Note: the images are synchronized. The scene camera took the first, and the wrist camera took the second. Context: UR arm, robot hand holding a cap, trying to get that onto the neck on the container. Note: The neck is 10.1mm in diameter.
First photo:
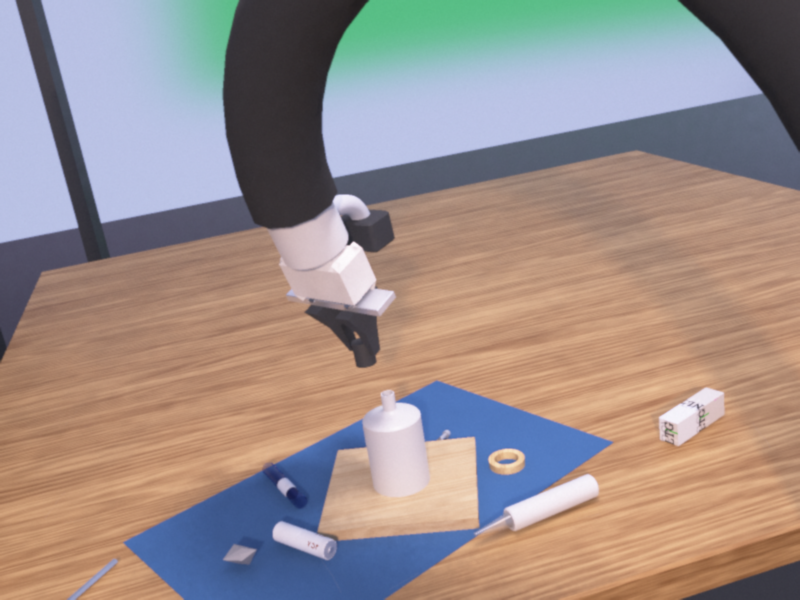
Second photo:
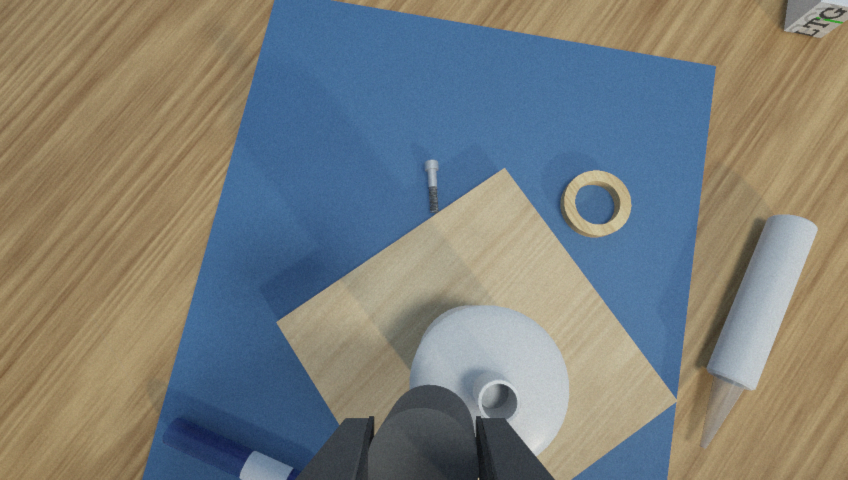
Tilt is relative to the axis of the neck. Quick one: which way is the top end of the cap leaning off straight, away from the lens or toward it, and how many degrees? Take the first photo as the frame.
Away from the lens, 2°

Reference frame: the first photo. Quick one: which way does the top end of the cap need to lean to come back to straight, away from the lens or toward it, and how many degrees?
Toward the lens, 2°

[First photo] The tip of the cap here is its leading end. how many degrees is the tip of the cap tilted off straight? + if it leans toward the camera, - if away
+2°

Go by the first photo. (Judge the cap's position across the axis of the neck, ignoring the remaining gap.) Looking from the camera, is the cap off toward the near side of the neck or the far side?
Far side

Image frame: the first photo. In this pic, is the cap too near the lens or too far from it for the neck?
Too far

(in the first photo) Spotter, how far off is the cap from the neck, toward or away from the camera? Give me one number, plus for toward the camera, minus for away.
-10.6 mm

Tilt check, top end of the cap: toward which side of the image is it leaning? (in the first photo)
Left

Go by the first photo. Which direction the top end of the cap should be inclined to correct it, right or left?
It should be inclined to the right.

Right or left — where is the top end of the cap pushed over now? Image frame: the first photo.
It is pushed over to the left.

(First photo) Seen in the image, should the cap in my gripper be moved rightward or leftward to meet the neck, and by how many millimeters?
Rightward, 11.6 mm
